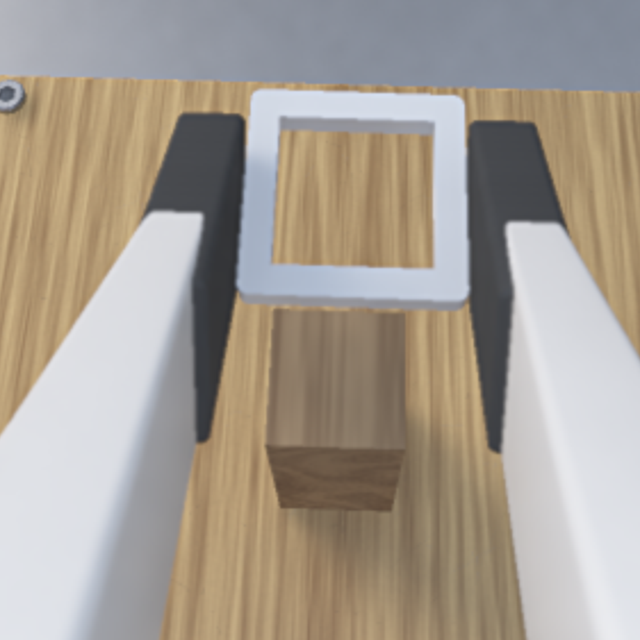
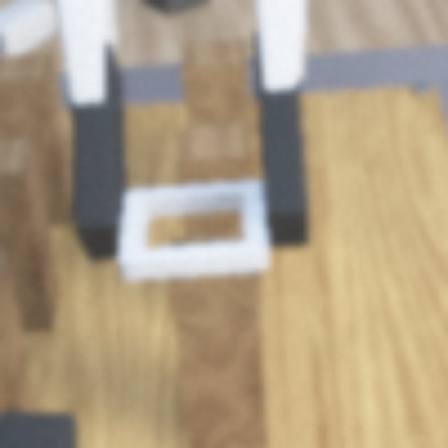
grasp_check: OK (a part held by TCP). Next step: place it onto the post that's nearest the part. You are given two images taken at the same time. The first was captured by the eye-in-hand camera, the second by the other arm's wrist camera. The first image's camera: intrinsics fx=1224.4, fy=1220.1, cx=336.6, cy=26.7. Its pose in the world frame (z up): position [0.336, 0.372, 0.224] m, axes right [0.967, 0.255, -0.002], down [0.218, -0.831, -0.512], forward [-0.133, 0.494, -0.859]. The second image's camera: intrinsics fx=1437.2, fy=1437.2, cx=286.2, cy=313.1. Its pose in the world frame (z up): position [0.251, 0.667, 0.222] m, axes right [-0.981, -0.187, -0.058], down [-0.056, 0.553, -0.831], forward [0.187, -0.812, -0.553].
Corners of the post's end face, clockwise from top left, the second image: x=171, y=237, x=252, y=232, x=254, y=275, x=168, y=281
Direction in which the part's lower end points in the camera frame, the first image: [-0.01, 0.52, 0.86]
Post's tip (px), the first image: x=336, y=377
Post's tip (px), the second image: x=211, y=256

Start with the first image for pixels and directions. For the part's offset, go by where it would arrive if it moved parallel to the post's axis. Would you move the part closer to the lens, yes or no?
Yes

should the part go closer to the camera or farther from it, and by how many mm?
closer to the camera, 18.2 mm
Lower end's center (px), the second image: x=195, y=238
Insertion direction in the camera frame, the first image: [0.00, 0.51, 0.86]
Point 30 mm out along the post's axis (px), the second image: x=198, y=129
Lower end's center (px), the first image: x=354, y=202
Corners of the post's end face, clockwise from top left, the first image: x=272, y=308, x=405, y=312, x=404, y=449, x=264, y=445
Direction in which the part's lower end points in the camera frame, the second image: [0.07, 0.83, 0.56]

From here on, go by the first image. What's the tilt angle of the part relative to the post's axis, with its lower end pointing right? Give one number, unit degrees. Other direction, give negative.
-0.6
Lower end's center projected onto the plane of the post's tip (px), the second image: x=202, y=303
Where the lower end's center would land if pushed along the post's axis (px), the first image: x=353, y=245
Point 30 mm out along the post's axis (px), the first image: x=336, y=305

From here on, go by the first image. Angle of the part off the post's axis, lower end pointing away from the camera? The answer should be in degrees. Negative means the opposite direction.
-0.3
